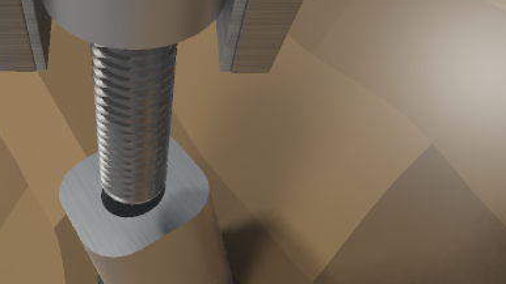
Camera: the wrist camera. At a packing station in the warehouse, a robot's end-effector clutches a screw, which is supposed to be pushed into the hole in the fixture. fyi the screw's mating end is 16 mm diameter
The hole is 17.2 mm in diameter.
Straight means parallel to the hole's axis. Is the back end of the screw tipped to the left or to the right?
right
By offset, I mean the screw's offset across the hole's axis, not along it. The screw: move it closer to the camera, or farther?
Farther
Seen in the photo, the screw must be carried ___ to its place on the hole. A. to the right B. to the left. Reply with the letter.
B
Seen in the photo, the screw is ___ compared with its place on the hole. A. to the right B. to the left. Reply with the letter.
A
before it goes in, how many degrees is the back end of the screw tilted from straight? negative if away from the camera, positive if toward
+10°
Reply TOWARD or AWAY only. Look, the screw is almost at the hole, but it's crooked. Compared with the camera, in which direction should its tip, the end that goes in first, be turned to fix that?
TOWARD
